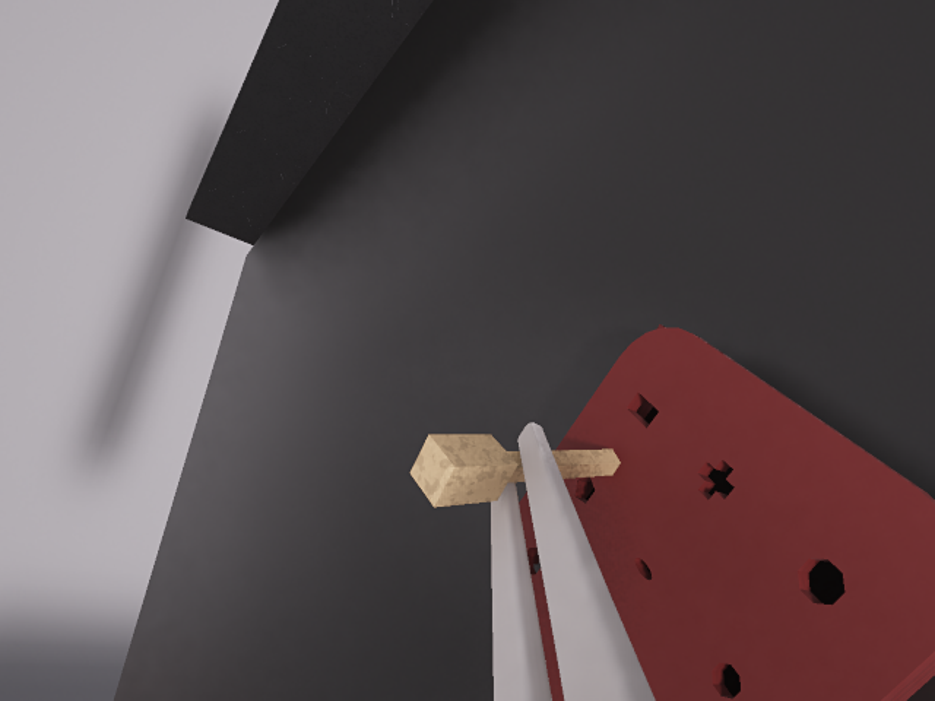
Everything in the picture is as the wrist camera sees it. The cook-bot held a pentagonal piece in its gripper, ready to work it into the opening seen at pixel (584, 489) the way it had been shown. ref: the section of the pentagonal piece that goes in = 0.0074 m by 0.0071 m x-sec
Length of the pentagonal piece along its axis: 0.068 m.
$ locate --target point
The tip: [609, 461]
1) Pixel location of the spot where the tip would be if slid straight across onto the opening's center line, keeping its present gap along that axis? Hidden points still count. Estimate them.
[582, 488]

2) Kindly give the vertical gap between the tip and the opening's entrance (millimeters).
1.0 mm

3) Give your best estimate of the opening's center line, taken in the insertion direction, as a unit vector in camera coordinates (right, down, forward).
[0.81, 0.30, 0.50]

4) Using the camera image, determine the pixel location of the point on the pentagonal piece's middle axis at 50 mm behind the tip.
[487, 467]

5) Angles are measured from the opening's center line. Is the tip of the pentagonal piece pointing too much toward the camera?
No

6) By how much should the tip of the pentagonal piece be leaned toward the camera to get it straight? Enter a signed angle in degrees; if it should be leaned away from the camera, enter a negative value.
11°

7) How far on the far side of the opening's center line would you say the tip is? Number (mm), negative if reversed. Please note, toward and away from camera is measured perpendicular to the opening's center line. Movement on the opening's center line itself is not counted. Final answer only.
-8.3

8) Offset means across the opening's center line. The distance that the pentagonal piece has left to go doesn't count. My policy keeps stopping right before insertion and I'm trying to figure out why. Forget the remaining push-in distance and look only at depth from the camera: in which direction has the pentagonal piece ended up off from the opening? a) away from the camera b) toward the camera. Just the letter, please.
b

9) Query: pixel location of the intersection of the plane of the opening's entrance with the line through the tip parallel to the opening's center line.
[612, 462]

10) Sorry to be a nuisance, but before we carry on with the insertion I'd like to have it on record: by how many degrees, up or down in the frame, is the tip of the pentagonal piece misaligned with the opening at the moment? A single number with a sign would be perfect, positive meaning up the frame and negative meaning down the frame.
+11°

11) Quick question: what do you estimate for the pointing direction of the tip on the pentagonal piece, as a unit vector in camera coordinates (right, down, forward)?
[0.74, 0.09, 0.66]

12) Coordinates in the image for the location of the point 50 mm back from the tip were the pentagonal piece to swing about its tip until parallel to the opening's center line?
[471, 420]

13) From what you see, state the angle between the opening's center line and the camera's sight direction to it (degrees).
45°

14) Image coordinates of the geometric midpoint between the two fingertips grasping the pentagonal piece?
[515, 453]
